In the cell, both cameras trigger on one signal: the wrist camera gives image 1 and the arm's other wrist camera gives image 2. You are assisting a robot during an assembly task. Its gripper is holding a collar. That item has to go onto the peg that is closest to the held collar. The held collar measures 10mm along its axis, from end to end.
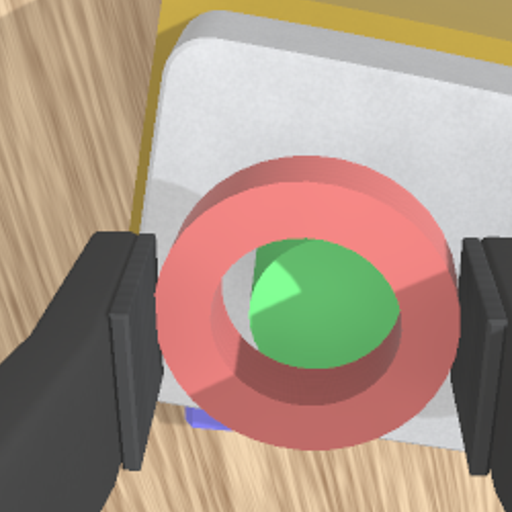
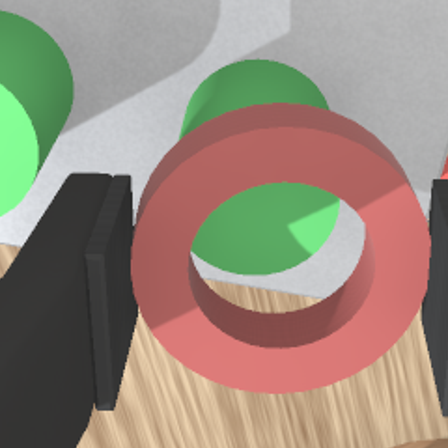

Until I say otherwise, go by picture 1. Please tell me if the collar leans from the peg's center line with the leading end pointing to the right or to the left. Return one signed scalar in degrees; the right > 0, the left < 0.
5
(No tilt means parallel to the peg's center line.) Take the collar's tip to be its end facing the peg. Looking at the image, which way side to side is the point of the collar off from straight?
Right
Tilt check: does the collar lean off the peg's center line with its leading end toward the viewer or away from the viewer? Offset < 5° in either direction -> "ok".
ok
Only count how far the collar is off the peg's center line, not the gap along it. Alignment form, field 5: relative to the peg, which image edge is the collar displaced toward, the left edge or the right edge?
Left edge
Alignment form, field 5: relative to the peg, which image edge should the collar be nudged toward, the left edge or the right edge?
Right edge
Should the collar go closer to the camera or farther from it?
Farther
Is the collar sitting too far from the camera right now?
No
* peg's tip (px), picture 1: (335, 316)
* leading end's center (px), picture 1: (311, 291)
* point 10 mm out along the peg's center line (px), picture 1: (336, 351)
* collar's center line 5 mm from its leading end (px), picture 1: (308, 308)
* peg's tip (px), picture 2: (253, 200)
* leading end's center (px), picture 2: (277, 236)
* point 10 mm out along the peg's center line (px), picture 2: (250, 231)
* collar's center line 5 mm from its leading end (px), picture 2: (279, 252)
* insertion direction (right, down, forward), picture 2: [0.03, -0.44, 0.90]
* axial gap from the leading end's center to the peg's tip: 1.8 mm
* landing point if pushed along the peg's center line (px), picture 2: (277, 230)
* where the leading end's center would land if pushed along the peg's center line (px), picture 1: (311, 286)
